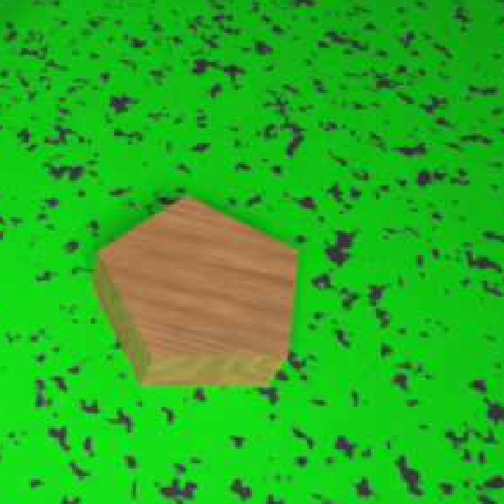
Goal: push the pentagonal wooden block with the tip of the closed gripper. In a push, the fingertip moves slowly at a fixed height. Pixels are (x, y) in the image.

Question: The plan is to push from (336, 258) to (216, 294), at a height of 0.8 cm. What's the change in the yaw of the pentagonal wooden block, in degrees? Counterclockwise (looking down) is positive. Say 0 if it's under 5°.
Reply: 0
